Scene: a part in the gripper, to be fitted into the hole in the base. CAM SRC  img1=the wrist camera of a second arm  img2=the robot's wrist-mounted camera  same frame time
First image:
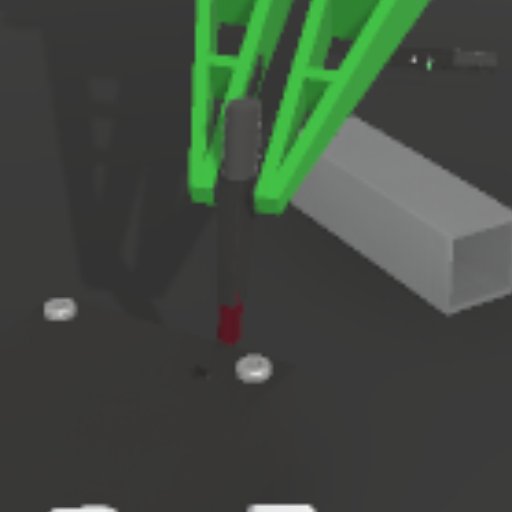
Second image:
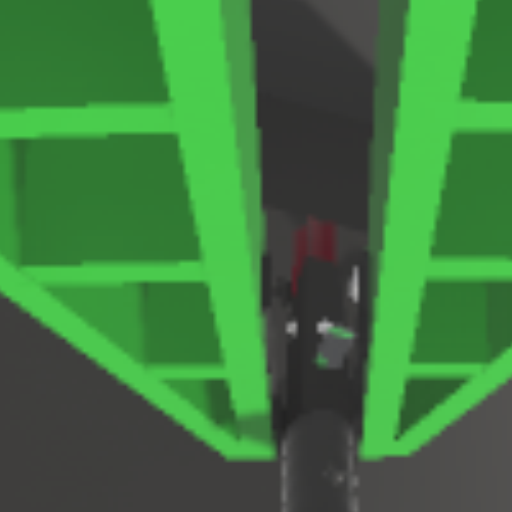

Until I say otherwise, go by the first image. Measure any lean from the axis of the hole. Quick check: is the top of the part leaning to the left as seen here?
No.
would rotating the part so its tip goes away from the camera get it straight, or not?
yes
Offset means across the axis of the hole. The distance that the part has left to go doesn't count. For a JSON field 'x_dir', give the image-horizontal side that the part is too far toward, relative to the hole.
right
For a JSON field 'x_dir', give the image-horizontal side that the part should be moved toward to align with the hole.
left
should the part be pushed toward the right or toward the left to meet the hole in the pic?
toward the left
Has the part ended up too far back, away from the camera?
Yes
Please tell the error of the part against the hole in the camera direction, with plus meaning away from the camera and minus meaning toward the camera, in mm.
+7.9 mm
